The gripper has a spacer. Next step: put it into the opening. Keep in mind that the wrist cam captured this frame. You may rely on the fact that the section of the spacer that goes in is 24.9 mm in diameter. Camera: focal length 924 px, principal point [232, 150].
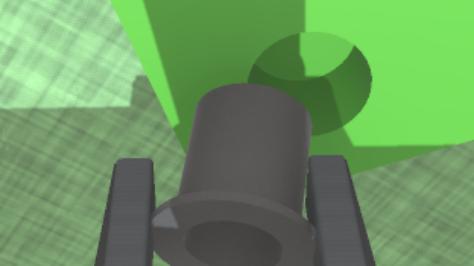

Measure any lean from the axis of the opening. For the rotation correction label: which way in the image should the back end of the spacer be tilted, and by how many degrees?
Right, 12°
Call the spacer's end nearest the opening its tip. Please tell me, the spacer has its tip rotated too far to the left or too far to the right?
Too far to the right.
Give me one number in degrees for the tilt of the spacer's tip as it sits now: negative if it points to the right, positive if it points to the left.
-12°
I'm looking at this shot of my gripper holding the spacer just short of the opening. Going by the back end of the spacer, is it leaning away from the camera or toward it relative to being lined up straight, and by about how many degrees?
Away from the camera, 16°
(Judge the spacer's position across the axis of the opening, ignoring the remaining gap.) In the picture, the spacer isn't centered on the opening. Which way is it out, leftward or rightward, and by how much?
Leftward, 12.7 mm
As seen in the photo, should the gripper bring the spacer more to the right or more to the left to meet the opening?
It should bring it more to the right.
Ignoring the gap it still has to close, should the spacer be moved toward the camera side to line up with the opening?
Yes
